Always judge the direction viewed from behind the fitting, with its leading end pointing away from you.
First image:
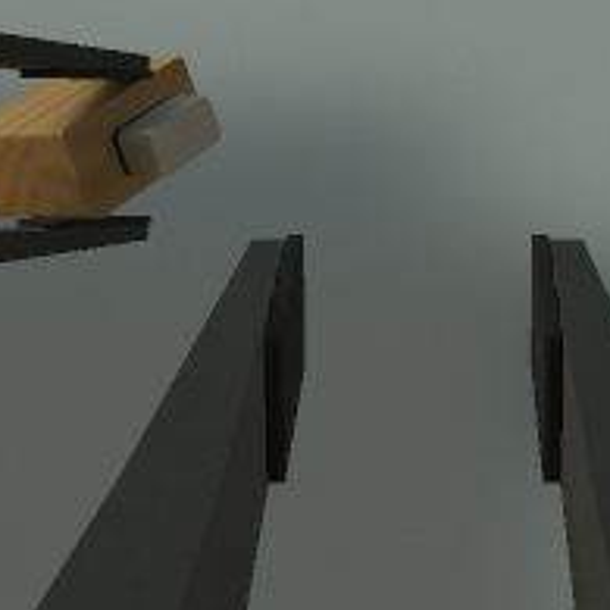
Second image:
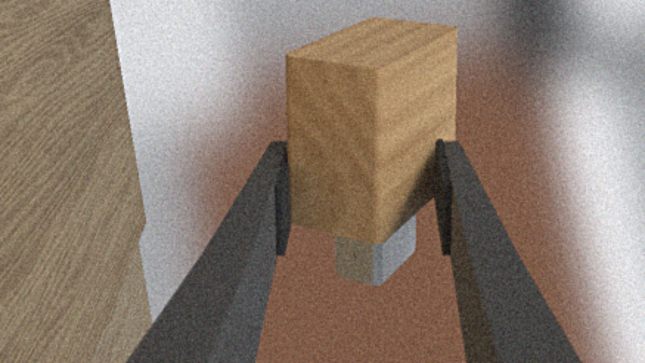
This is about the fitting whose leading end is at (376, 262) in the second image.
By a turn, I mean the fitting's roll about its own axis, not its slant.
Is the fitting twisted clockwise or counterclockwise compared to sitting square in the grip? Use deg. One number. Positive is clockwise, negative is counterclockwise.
27

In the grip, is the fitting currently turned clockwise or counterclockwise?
clockwise
